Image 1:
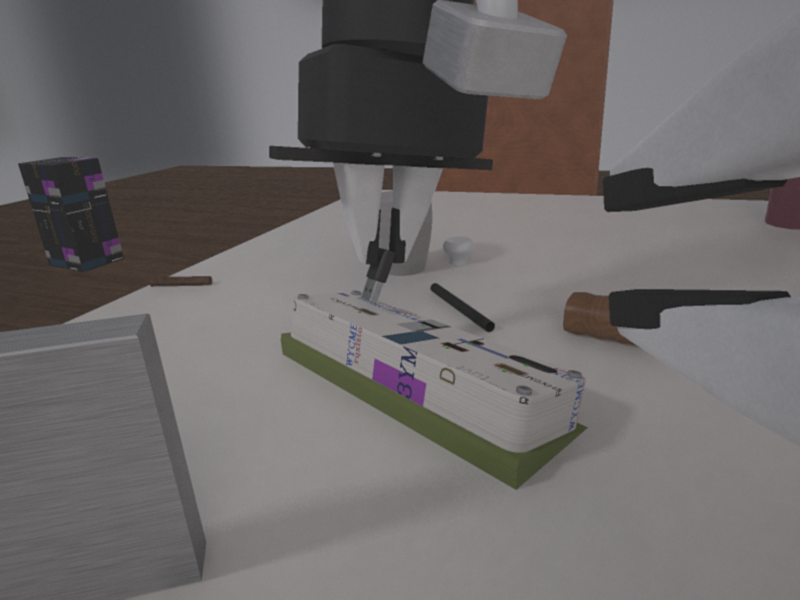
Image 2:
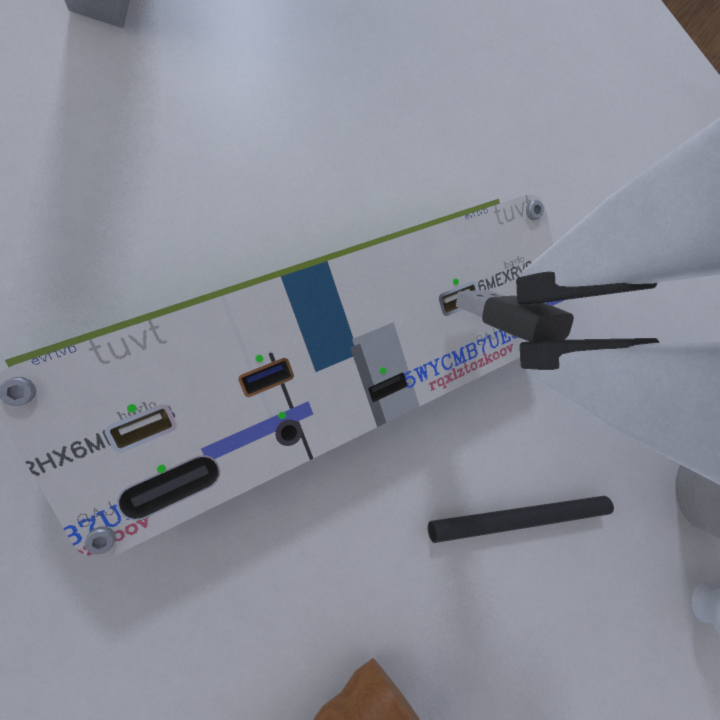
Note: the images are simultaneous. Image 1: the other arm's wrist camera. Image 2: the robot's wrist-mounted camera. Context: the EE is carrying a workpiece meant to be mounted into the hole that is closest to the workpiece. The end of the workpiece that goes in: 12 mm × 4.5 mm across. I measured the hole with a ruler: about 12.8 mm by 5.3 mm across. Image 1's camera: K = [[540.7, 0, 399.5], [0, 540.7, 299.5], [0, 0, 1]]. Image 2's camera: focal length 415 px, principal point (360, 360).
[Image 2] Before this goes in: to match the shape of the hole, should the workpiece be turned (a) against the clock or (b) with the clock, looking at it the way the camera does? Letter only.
a
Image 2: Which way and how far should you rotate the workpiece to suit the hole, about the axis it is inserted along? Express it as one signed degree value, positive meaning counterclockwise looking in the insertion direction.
+17°
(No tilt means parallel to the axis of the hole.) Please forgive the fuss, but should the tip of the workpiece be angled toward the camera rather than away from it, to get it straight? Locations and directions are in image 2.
No
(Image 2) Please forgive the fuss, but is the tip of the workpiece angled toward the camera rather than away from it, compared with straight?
Yes
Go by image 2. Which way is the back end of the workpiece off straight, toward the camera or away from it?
Away from the camera, by 5°.
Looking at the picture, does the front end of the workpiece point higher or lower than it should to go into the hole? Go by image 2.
higher
